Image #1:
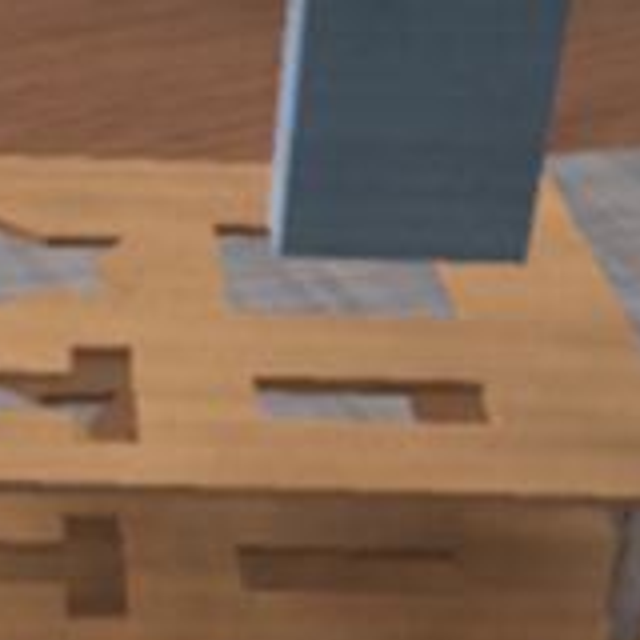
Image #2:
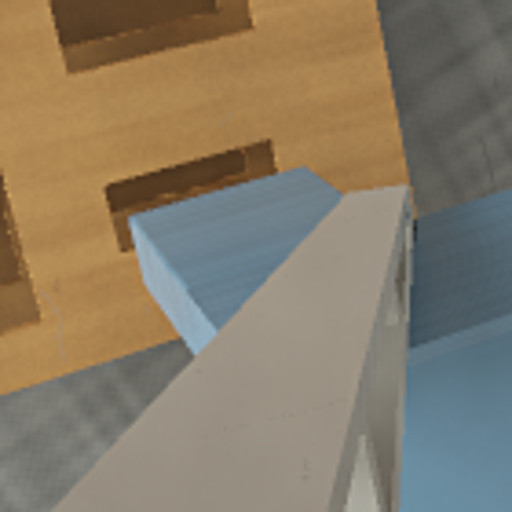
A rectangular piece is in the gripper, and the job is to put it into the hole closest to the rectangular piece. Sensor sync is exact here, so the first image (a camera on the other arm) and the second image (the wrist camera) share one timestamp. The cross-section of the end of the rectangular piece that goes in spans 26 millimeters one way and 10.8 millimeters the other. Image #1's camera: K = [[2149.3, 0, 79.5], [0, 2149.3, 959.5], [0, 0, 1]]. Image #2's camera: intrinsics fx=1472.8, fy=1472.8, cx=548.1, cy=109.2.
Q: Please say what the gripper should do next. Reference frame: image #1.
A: It's lined up and straight, so guide it straight in.
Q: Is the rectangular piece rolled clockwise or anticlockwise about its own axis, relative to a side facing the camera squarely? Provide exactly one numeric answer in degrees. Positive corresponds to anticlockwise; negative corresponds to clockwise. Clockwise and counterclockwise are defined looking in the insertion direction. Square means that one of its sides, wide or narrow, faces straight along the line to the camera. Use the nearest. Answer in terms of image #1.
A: +11
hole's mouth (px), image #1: (374, 399)
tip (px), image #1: (395, 241)
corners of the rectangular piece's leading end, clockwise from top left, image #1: (267, 219), (509, 226), (527, 265), (277, 257)
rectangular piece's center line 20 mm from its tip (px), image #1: (422, 43)
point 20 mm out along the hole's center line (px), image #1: (398, 219)
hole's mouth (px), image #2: (197, 195)
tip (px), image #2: (227, 225)
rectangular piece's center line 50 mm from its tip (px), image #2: (343, 341)
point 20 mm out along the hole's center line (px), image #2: (232, 229)
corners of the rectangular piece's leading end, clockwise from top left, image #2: (127, 216), (307, 164), (321, 234), (145, 288)
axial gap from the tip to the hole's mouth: 18 mm
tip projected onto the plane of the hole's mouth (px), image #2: (197, 195)
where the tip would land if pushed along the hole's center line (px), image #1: (374, 399)
